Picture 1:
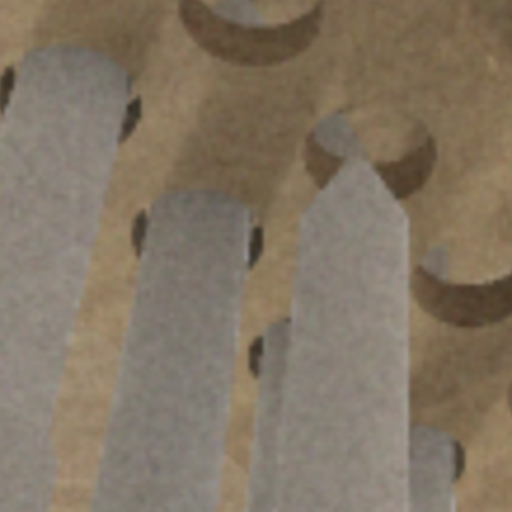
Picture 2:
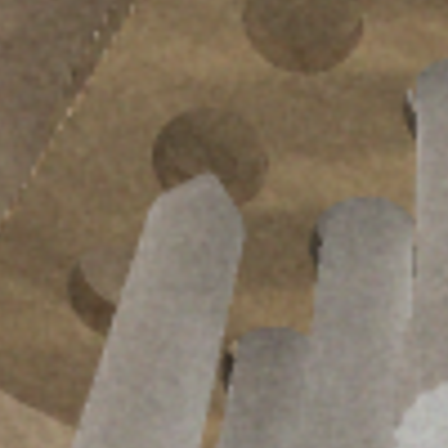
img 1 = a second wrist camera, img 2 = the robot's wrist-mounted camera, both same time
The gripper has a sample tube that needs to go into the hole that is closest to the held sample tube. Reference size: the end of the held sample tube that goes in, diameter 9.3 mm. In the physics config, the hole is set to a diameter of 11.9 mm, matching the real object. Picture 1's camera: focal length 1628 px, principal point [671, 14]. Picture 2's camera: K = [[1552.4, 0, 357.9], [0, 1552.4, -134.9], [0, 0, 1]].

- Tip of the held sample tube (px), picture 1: [357, 167]
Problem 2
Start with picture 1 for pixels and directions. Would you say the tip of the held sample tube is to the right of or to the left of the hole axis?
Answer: Left
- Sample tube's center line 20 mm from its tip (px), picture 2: [176, 300]
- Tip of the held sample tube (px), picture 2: [207, 183]
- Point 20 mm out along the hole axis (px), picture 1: [364, 313]
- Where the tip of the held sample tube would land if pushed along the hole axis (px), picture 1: [358, 150]
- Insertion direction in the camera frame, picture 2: [0.05, -0.32, 0.95]
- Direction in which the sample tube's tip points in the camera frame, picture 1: [-0.13, -0.56, 0.82]
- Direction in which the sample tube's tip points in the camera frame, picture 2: [0.05, -0.32, 0.95]
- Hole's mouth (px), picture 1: [370, 155]
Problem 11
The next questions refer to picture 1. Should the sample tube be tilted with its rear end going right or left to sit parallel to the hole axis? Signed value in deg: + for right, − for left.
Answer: 0
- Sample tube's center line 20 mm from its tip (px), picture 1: [349, 330]
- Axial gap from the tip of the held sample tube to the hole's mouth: 2.3 mm
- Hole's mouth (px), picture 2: [210, 160]
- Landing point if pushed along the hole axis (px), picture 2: [210, 171]
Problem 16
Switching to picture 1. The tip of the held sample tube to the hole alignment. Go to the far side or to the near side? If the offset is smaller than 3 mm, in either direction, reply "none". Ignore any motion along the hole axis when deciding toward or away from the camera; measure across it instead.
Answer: none
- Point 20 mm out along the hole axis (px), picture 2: [180, 273]
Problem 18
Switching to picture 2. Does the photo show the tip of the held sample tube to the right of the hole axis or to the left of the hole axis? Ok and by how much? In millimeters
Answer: 0.3 mm right
